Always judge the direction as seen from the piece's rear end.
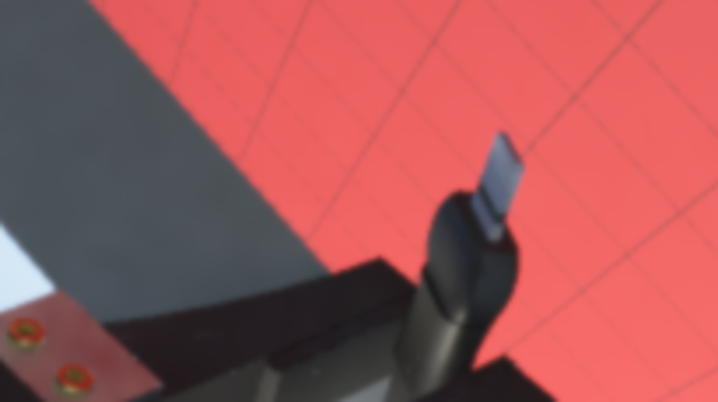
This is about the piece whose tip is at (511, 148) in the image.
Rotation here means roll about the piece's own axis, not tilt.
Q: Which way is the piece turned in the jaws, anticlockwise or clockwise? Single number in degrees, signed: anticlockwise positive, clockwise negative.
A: 29
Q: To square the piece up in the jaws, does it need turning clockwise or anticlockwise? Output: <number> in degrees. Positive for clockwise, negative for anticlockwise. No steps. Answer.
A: 29
